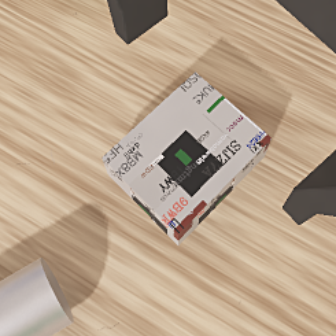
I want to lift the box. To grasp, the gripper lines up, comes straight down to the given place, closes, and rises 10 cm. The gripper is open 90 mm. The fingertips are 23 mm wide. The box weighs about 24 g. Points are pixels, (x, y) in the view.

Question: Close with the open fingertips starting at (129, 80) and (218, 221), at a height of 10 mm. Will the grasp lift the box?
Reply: Yes
